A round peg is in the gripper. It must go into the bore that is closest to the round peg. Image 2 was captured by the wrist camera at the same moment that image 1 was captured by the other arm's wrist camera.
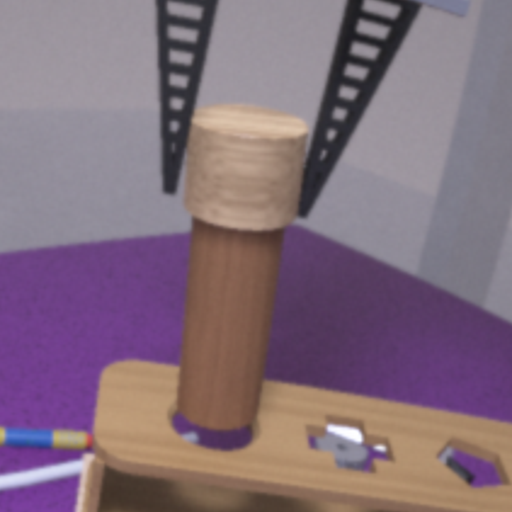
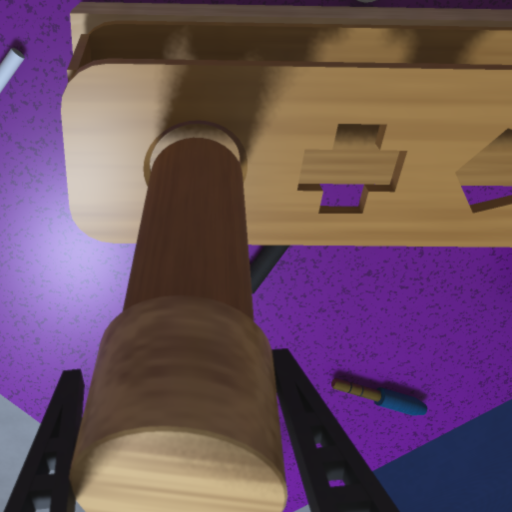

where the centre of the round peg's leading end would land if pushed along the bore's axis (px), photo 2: (195, 169)

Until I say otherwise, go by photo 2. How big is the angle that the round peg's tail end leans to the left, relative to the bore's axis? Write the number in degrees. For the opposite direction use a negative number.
5.5

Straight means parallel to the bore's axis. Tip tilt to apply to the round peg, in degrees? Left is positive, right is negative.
+5.5°
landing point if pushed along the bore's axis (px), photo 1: (214, 421)
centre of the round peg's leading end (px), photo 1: (217, 409)
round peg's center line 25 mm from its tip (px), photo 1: (224, 345)
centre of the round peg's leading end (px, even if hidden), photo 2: (196, 177)
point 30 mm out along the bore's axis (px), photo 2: (202, 222)
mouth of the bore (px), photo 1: (214, 421)
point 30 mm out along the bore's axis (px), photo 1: (231, 347)

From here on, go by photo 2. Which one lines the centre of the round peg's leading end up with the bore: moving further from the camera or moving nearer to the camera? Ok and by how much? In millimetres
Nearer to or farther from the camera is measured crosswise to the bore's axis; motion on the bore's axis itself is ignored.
0.1 mm further
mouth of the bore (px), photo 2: (195, 169)
